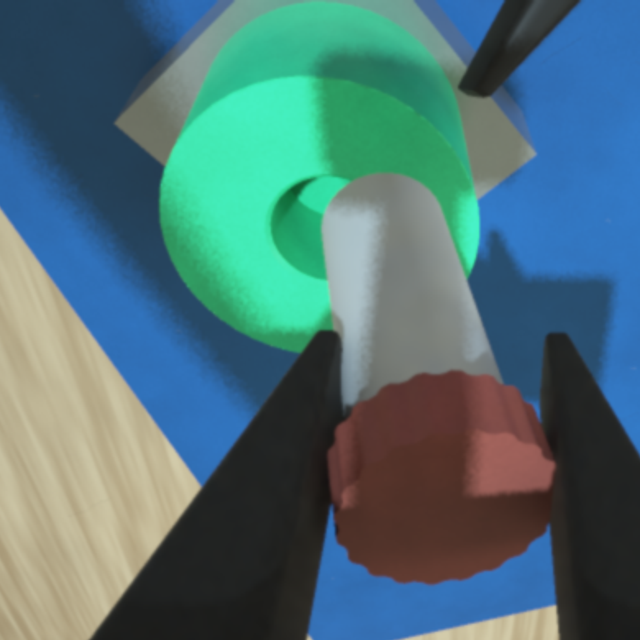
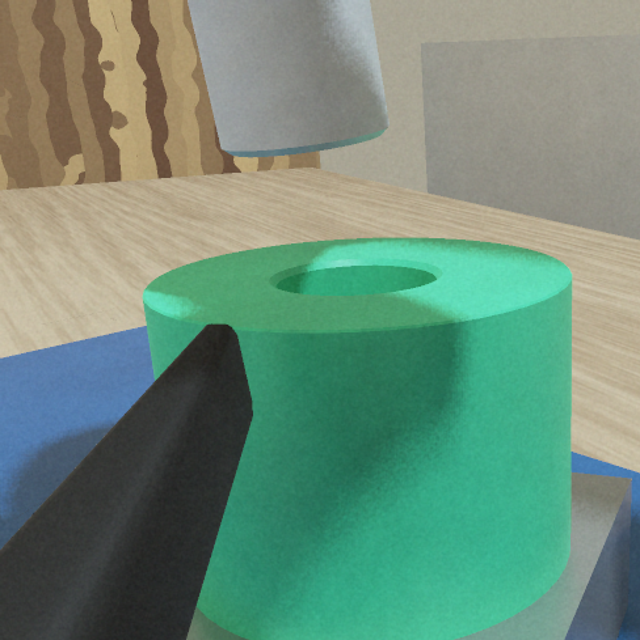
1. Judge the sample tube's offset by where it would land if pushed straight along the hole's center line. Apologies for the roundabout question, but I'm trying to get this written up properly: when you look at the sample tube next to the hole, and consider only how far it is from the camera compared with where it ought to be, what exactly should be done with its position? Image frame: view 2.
Move it farther from the camera
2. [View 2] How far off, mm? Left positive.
5.7 mm
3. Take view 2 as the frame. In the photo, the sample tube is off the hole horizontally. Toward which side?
The left side
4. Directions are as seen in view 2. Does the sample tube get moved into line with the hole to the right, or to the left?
right
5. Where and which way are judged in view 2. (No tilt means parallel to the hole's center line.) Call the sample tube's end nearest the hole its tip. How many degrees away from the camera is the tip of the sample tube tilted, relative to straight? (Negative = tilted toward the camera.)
2.3°
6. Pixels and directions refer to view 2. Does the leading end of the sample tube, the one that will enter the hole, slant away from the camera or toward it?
away
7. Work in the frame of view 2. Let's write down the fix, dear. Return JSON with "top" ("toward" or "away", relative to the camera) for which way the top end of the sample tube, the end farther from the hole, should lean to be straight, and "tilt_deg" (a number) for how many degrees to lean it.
{"top": "away", "tilt_deg": 2.3}
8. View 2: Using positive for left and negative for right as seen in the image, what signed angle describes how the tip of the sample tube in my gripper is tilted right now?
-6.1°
